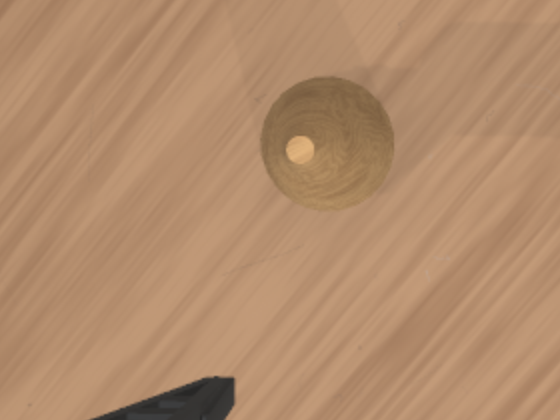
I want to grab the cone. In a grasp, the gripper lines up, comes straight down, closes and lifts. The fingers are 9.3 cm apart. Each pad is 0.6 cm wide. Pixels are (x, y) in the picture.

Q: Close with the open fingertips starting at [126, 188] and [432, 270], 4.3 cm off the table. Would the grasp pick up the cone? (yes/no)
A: no
